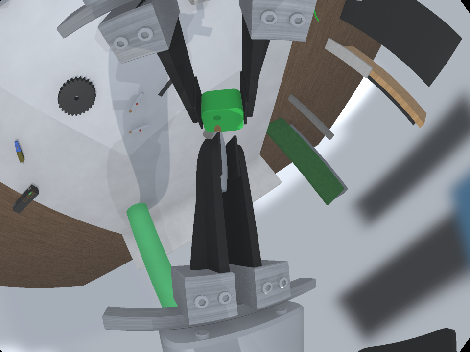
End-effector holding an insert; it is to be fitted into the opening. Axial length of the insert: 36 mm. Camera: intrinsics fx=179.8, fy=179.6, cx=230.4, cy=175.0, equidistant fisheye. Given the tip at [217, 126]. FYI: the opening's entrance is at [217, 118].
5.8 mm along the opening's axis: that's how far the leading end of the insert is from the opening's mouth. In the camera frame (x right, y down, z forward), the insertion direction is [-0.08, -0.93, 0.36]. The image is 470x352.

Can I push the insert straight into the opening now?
Yes. It's lined up and straight, so guide it straight in.
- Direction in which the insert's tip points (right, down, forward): [-0.08, -0.93, 0.36]
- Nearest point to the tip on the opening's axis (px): [217, 126]
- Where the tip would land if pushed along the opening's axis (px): [217, 118]
